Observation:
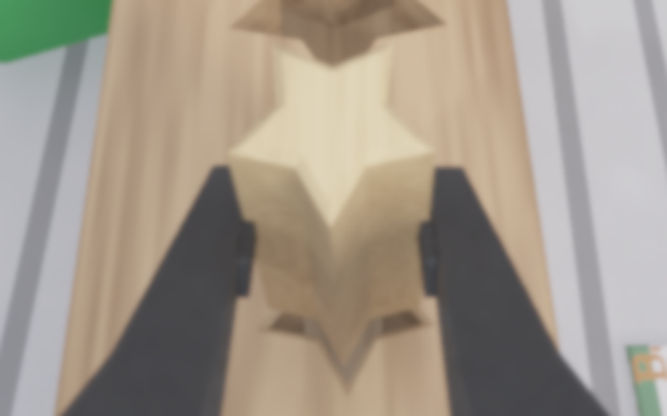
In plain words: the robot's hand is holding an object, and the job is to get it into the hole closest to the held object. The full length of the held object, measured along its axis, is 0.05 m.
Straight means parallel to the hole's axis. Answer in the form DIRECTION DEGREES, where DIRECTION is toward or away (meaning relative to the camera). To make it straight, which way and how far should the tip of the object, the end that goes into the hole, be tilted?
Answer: toward 5.7
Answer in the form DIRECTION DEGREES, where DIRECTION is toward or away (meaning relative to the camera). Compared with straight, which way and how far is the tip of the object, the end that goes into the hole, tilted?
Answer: away 5.7
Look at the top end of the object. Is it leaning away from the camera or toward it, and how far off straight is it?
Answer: Toward the camera, 5.7 degrees
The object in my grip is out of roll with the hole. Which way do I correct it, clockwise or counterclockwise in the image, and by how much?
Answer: Counterclockwise, by 1.7°.
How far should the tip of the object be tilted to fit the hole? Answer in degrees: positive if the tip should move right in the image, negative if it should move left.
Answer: -2.0°
